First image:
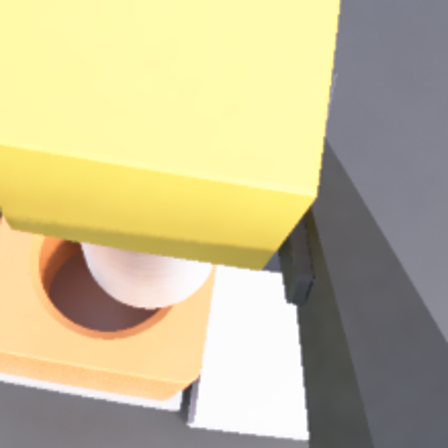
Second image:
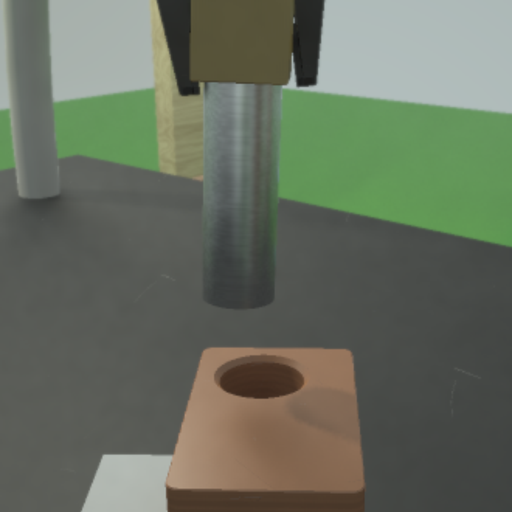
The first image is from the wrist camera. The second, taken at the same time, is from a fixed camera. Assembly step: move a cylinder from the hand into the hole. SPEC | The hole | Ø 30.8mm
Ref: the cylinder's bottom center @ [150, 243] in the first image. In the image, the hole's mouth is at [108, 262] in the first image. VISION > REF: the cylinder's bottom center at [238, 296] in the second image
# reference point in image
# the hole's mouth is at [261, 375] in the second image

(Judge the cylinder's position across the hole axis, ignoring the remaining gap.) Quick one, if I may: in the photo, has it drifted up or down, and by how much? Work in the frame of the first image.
Down, 2.2 mm
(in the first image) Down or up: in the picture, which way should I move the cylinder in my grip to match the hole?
up
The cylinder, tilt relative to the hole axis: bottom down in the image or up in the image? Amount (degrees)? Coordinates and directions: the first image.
Up, 2 deg
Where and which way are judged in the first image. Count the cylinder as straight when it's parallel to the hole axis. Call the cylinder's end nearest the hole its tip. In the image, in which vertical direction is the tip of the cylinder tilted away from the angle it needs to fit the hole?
Up
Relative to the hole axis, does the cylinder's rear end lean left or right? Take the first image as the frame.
Left
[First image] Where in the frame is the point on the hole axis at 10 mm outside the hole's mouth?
[108, 252]
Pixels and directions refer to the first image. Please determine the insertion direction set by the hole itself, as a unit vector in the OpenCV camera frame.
[-0.07, 0.35, 0.94]
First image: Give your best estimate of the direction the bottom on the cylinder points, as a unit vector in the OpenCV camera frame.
[-0.03, 0.31, 0.95]
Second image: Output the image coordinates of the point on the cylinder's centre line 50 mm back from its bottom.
[241, 153]
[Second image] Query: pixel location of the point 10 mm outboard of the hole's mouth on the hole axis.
[261, 350]
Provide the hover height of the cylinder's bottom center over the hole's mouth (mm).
30.1 mm
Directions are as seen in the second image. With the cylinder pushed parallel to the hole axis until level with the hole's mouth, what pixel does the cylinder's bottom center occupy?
[240, 374]
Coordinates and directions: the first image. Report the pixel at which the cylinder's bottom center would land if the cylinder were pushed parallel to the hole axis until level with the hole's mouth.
[142, 272]
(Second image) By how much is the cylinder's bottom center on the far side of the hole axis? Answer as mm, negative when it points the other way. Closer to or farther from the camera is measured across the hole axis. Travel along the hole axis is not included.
1.6
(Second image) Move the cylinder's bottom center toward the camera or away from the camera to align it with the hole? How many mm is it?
Toward, 1.6 mm
